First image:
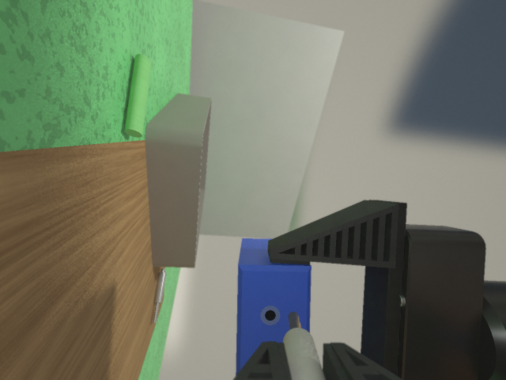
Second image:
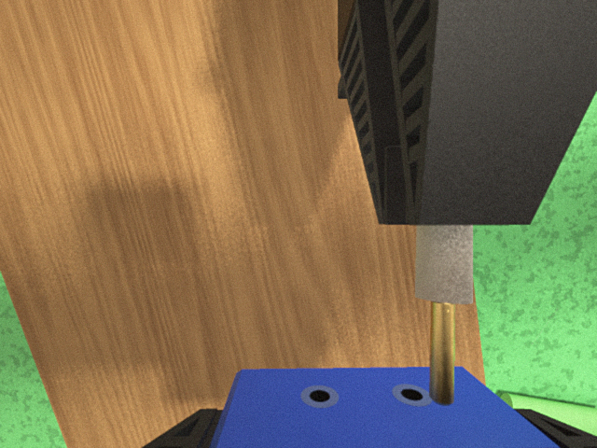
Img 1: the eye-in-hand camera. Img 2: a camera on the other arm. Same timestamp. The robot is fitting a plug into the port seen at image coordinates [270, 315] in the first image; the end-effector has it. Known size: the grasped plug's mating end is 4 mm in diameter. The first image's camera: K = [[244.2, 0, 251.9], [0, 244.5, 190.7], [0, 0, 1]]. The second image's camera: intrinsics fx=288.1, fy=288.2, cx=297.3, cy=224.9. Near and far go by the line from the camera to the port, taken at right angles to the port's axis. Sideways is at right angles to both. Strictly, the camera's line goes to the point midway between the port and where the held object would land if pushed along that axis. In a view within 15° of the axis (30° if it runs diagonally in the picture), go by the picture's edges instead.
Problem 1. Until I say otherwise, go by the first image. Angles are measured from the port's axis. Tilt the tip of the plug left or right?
Left
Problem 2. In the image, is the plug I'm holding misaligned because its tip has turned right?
Yes
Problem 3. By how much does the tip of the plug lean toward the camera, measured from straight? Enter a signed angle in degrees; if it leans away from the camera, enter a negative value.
-5°
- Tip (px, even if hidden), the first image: (293, 316)
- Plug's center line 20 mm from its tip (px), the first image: (299, 347)
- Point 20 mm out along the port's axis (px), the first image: (275, 348)
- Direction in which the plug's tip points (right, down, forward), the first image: [0.08, 0.04, 1.00]
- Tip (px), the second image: (441, 401)
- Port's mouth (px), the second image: (411, 394)
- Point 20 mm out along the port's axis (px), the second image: (411, 298)
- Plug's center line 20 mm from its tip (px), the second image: (442, 288)
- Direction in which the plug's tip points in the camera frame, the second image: [-0.06, 0.99, -0.09]
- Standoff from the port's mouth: 0.37 cm
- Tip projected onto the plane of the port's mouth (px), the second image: (441, 422)
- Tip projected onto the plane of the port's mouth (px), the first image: (291, 311)
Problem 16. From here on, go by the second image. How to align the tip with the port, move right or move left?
Left
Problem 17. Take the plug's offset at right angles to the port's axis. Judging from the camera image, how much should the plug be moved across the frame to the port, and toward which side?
5.2 mm toward the left
